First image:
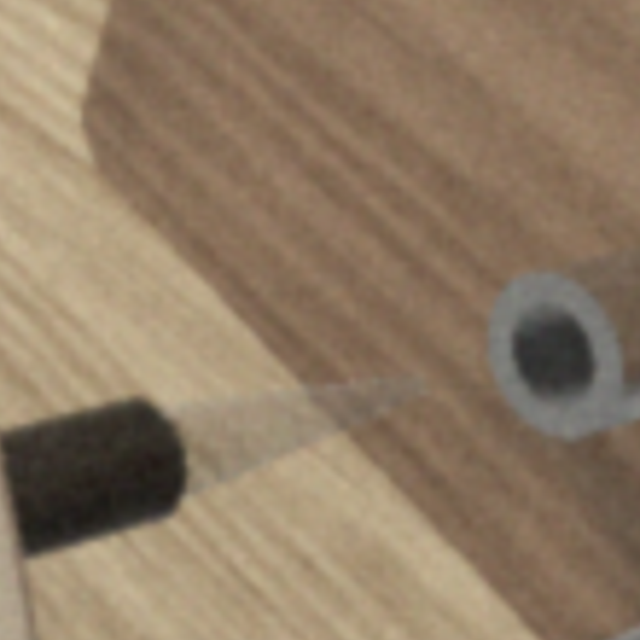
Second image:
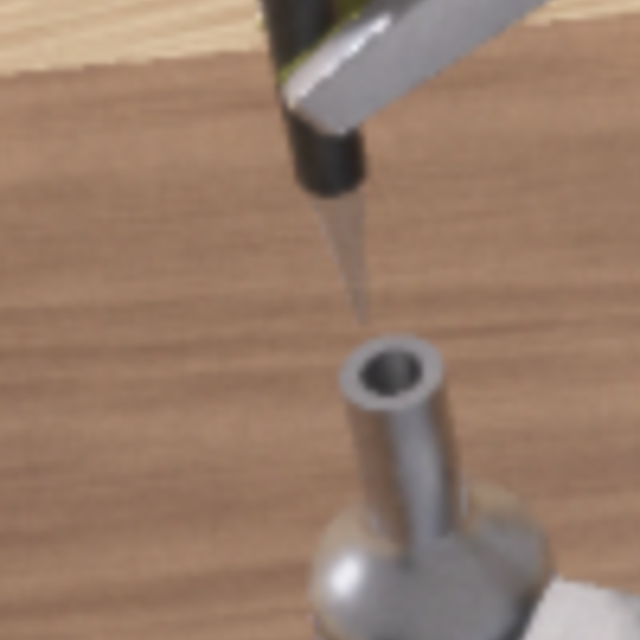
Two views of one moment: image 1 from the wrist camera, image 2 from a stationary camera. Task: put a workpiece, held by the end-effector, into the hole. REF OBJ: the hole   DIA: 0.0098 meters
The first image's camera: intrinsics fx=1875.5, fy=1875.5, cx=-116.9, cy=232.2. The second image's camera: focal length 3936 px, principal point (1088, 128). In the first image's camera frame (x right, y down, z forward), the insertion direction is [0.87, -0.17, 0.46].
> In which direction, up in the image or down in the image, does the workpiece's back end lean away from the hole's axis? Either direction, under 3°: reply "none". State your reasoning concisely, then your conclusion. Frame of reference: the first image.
Tip at (423, 382)
30 mm back along its center line: (159, 455)
If it were straight, that would be at (158, 458)
The difference has a component of 2.9 px up in the image
At about 12.15 px/mm, that's 2.9 / 12.15 = 0.2 mm
Its back end leans asin(0.2 / 30) = 0° that way
Final answer: none

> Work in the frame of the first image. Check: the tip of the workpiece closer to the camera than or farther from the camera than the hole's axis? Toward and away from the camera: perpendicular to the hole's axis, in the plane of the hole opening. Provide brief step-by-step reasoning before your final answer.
The first image: tip at (423, 382), hole at (552, 355)
The second image: tip at (363, 324), hole at (391, 372)
Let g be the gap along the axis, d the offset away from the first image's camera, and s the offset downward in the first image
s ≈ -0.8 mm
In the first image it looks 11.3 mm out along the axis: 0.7 g + 0.72 d = 11.3
In the second image it looks 7.9 mm out along the axis: 0.69 g - 0.51 d - 0.51 s = 7.9
Solving: g = 13.1 mm, d = 3.0 mm
Final answer: farther

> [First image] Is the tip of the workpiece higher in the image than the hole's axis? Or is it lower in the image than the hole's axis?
higher

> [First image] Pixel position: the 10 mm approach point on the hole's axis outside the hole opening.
(474, 377)

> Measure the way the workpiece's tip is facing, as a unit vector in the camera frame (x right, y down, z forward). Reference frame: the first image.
[0.87, -0.16, 0.47]

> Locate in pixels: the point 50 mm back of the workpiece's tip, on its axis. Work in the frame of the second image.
(312, 76)

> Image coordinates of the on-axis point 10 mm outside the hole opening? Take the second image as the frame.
(382, 327)

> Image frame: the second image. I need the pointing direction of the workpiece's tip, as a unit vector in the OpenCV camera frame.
[0.02, 0.73, 0.68]

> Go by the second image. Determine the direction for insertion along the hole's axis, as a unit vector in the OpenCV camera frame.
[0.01, 0.72, 0.69]

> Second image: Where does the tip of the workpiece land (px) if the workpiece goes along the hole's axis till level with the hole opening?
(375, 383)

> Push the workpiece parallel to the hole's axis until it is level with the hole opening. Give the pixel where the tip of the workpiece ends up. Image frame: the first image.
(526, 353)

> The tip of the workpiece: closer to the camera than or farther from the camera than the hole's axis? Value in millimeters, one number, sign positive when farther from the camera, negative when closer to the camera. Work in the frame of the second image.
-1.6

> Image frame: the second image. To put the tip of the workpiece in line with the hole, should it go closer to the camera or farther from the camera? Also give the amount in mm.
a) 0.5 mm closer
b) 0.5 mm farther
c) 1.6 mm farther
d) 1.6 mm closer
c
